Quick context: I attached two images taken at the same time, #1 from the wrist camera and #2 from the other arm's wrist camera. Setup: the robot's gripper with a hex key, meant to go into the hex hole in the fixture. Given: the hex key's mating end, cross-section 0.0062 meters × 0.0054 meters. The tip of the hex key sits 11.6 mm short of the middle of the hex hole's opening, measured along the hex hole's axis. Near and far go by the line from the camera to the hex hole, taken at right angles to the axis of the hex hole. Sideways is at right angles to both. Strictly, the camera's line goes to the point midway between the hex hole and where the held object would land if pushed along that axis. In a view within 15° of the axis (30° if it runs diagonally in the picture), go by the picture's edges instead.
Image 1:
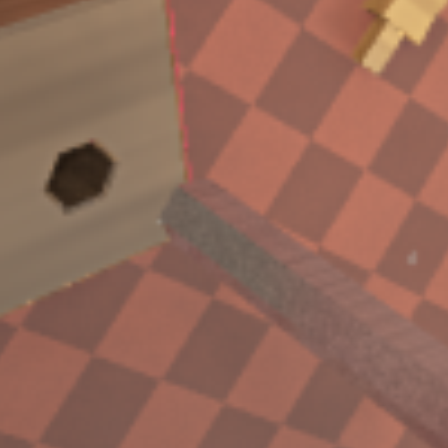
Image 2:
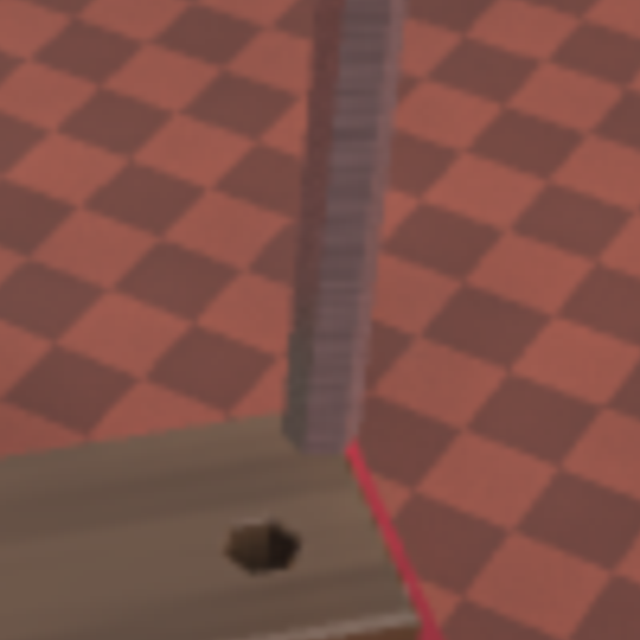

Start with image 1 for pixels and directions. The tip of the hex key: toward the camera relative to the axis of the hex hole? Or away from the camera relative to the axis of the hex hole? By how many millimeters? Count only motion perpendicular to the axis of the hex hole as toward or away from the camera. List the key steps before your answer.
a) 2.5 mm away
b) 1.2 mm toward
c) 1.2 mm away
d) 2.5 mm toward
Image 1: tip at (188, 208), hex hole at (82, 176)
Image 2: tip at (320, 435), hex hole at (261, 544)
Let g be the gap along the axis, d the offset away from image 1's camera, and s the offset downward in image 1
s ≈ -3.3 mm
In image 1 it looks 8.8 mm out along the axis: 0.59 g + 0.81 d + 0.02 s = 8.8
In image 2 it looks 9.1 mm out along the axis: 0.71 g - 0.41 d - 0.57 s = 9.1
Solving: g = 11.6 mm, d = 2.5 mm
Answer: a
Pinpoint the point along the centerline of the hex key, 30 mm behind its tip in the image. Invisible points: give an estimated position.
(393, 362)
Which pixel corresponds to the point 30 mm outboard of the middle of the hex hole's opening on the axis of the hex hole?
(260, 318)
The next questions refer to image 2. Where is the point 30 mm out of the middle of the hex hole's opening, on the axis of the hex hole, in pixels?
(282, 258)
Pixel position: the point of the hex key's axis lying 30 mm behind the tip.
(350, 119)
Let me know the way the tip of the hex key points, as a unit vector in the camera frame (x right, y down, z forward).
[0.03, 0.66, 0.75]
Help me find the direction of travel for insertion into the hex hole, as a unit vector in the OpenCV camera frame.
[0.03, 0.66, 0.75]
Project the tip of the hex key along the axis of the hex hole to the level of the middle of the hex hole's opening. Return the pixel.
(310, 538)
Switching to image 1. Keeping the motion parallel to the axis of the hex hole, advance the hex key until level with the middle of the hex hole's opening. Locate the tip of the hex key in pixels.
(125, 160)
